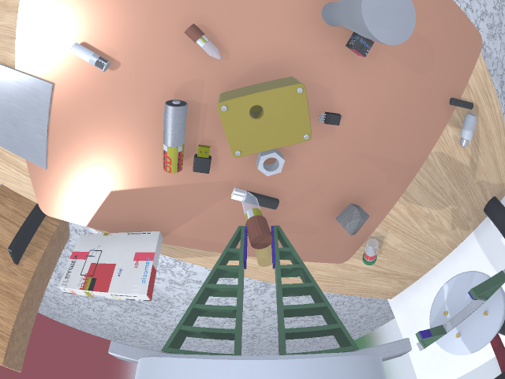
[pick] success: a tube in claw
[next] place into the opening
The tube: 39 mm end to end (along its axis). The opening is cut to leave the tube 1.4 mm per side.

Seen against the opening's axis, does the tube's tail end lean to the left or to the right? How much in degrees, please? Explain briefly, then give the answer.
Tip at (247, 192)
30 mm back along its center line: (257, 228)
If it were straight, that would be at (251, 229)
The difference has a component of 6.4 px to the right
At about 1.95 px/mm, that's 6.4 / 1.95 = 3.3 mm
Its tail end leans asin(3.3 / 30) = 6° that way, so its tip points to the left
So: 6° right
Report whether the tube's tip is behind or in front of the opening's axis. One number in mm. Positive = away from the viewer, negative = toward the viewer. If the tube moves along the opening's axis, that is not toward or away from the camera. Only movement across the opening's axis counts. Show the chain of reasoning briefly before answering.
Tip at (247, 192), opening at (257, 112)
Gap along the axis ≈ 75.0 mm
Pushed straight in, it lands at (240, 138)
Its miss has a component of 22.7 px away from the viewer
Scale that way ≈ 1.08 px/mm
Offset = 22.7 / 1.08 = 21.0 mm
So: 21.0
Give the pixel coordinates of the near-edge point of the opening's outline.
(255, 105)
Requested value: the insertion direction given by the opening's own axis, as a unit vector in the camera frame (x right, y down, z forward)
[-0.09, -0.61, 0.78]
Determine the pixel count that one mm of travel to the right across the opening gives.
1.2
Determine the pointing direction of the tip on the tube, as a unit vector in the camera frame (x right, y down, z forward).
[-0.20, -0.60, 0.77]
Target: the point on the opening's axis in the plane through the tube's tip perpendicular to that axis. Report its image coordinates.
(272, 157)
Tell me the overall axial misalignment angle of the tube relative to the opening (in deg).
6
